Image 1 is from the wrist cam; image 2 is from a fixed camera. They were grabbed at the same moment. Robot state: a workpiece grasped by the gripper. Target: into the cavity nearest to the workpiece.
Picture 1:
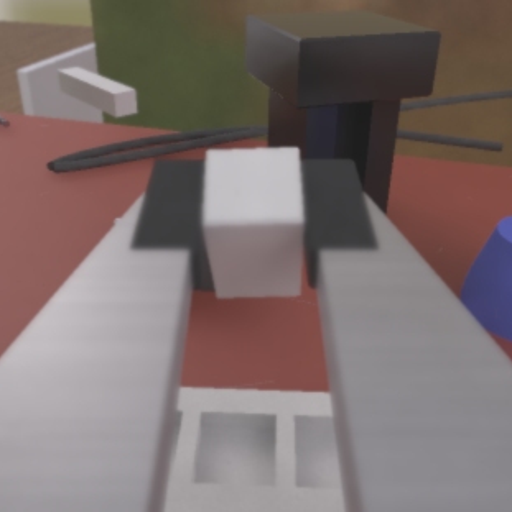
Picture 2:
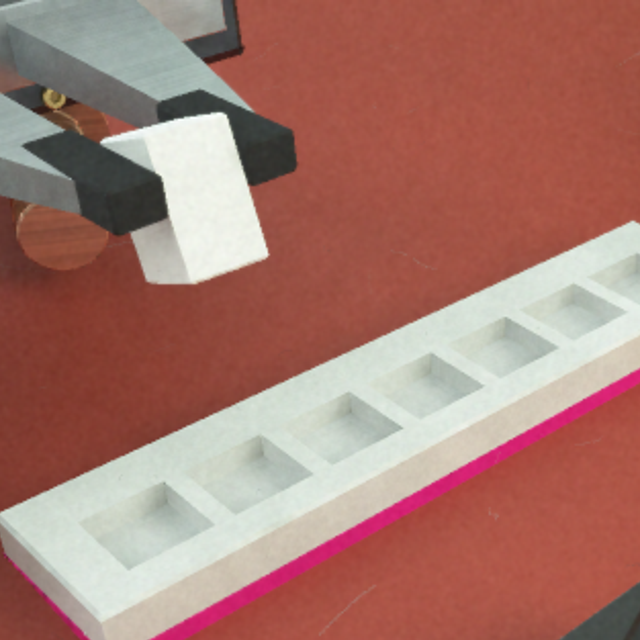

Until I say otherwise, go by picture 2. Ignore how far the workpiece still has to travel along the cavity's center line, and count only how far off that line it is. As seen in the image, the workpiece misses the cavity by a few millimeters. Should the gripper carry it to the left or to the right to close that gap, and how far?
To the right, 1.1 mm

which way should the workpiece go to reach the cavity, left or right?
right

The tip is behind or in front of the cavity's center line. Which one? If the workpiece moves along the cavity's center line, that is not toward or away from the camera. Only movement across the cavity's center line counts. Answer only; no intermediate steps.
in front

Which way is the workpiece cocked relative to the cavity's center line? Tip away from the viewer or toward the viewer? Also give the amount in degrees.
toward, 20°

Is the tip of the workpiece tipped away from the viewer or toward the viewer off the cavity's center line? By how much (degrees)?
toward, 20°

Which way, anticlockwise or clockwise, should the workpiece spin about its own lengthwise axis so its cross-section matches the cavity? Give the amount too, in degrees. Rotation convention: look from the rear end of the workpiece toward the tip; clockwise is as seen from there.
clockwise, 2°

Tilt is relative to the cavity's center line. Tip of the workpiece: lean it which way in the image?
Left

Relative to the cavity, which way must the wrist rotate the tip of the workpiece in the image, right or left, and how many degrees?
Left, 8 degrees
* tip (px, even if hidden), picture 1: (258, 262)
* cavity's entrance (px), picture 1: (236, 446)
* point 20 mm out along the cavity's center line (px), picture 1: (235, 383)
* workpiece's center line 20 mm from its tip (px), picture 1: (253, 196)
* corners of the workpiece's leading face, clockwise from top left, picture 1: (222, 233), (293, 230), (297, 294), (220, 296)
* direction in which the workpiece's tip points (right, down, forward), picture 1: [0.04, 0.61, 0.79]
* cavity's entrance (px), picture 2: (248, 473)
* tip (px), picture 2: (208, 271)
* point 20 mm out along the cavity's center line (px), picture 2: (234, 384)
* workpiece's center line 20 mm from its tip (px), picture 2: (168, 147)
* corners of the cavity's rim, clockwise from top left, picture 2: (182, 471), (260, 434), (314, 474), (235, 515)
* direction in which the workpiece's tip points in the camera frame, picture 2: [0.21, 0.91, 0.36]
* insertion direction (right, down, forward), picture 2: [-0.03, 0.78, 0.63]
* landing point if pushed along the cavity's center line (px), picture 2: (246, 495)
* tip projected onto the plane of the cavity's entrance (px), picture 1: (255, 426)
